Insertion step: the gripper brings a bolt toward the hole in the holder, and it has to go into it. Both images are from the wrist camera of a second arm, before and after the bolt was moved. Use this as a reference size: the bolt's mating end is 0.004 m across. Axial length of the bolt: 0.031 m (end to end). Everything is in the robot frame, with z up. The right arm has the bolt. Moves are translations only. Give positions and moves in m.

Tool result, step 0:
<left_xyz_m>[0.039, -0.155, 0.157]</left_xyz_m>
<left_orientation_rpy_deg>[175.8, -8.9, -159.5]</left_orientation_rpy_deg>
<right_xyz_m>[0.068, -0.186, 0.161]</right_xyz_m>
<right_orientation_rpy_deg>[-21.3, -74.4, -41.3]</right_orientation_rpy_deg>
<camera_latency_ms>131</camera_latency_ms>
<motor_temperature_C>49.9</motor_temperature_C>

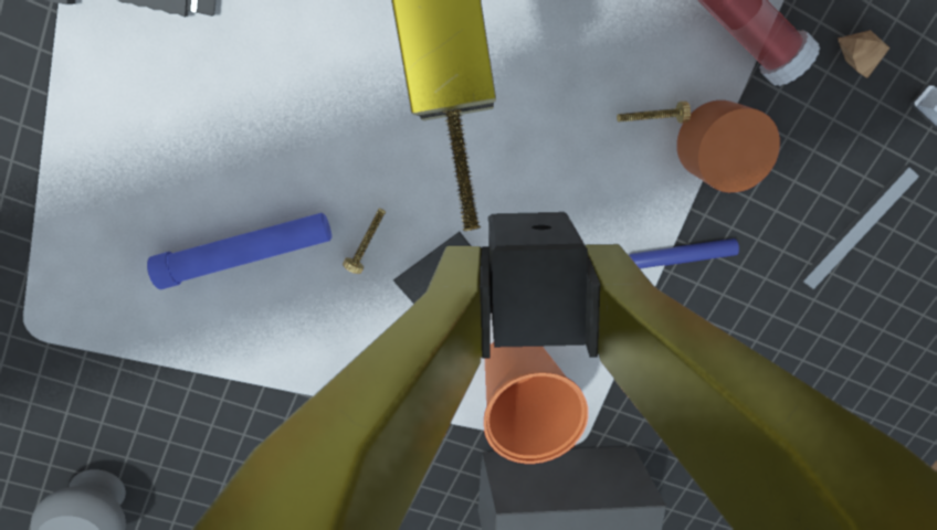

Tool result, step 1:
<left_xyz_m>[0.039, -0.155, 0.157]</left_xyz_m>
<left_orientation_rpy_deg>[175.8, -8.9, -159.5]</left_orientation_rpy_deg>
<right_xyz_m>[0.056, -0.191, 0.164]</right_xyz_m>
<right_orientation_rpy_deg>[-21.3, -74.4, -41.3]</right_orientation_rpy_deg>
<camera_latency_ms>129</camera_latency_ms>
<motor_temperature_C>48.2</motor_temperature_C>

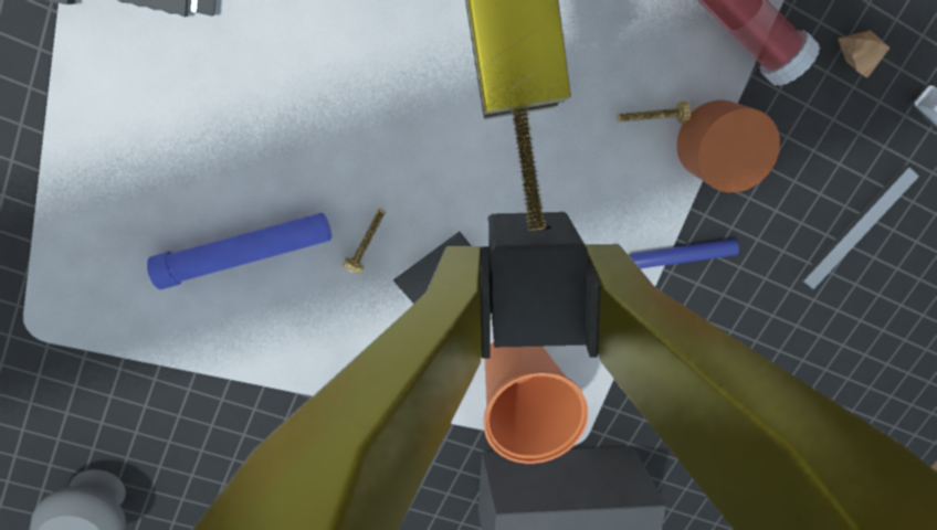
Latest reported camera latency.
129 ms
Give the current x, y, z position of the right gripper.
[0.056, -0.191, 0.164]
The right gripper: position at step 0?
[0.068, -0.186, 0.161]
